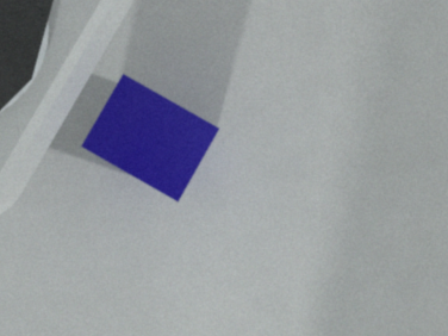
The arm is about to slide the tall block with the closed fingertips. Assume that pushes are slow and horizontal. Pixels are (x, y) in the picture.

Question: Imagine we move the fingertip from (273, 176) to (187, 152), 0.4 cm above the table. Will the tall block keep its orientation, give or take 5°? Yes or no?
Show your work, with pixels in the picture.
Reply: In the picture, it goes mostly left.
The center of mass is at (155, 139). Projected to the push's height, it's at (159, 141).
The push's line passes through the center of mass.
Pushing left, through the center of mass, slides it with almost no turn.
Answer: Yes
